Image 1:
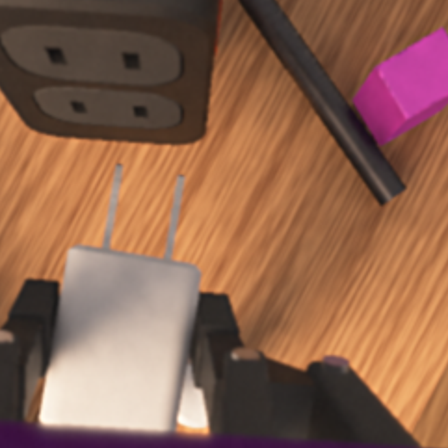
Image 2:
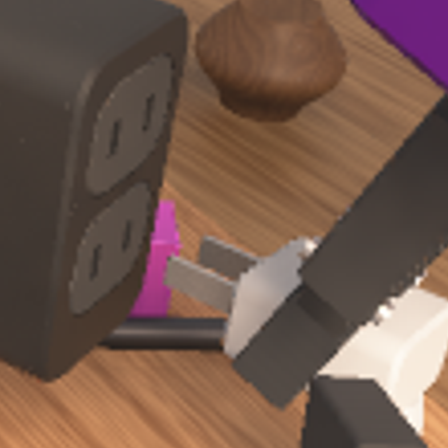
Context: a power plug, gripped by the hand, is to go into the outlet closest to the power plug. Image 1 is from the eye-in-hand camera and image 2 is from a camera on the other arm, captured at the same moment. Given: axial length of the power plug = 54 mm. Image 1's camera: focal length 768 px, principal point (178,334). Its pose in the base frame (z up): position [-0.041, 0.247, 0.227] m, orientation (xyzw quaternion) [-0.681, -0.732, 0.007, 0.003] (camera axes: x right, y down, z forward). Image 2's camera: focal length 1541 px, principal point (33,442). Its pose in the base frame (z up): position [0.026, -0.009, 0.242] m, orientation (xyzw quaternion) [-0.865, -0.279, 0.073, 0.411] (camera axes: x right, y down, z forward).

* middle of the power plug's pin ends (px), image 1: (150,172)
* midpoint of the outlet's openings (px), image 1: (109,109)
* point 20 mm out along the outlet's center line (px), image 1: (102,206)
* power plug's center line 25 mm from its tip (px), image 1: (130,291)
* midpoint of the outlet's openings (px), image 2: (111,248)
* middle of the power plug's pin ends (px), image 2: (183,258)
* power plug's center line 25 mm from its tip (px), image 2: (289,306)
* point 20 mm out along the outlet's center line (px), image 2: (197,287)
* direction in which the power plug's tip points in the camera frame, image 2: [-0.79, -0.43, 0.44]
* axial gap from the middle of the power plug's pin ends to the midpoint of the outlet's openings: 12.0 mm
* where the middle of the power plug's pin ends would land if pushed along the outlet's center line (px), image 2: (133,236)
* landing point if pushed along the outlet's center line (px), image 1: (154,114)
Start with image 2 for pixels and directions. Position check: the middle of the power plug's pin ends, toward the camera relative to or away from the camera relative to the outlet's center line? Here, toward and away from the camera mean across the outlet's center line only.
away
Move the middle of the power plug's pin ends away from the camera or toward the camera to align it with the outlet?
toward
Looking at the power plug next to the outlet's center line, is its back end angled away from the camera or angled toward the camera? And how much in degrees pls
5° toward
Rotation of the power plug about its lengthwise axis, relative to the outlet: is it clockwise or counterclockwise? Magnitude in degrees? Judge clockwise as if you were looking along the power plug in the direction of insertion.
4° clockwise
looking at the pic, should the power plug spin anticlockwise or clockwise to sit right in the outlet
anticlockwise
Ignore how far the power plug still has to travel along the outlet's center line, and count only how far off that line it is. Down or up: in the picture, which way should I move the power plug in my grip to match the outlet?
down
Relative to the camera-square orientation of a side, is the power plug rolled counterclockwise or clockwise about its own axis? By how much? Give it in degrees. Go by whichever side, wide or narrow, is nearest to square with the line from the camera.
31° counterclockwise
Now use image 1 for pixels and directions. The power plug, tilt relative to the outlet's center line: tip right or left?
right
